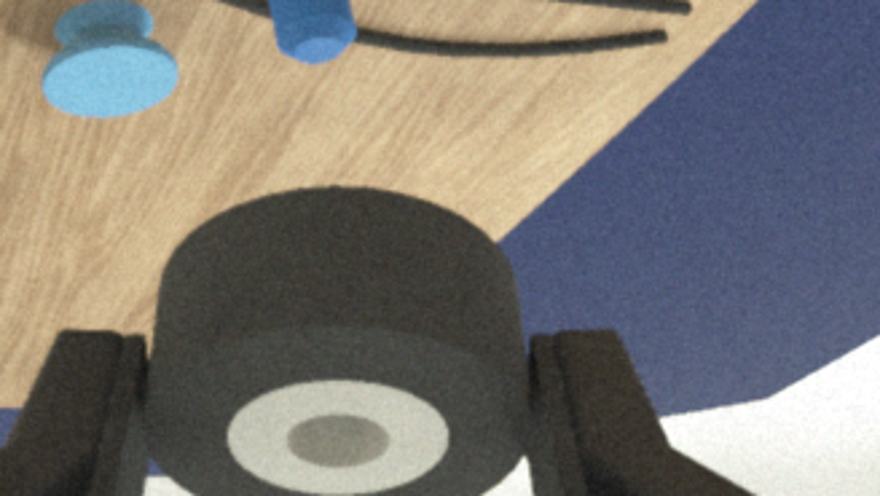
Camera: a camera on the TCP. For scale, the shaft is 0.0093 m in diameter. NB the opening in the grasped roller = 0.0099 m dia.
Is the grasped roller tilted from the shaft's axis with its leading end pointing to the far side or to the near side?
Far side
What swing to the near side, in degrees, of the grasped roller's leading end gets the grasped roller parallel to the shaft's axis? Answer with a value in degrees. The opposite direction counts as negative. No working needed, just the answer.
20
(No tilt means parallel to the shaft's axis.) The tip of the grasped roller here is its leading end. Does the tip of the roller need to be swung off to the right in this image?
No.
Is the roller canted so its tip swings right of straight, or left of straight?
Right
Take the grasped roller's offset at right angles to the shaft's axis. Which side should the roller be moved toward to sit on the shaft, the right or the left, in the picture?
right
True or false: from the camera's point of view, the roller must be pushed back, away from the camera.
False
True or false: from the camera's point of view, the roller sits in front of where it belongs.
False
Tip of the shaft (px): (319, 50)
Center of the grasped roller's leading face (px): (338, 302)
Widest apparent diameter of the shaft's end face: 50 px
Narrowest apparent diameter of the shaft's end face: 25 px
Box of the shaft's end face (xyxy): [294, 37, 343, 63]
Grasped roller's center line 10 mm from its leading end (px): (338, 380)
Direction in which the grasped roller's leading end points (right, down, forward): [0.00, -0.63, 0.78]
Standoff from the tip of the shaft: 29.2 mm
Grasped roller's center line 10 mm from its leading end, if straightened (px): (355, 392)
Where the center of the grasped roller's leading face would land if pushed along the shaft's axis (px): (294, 64)
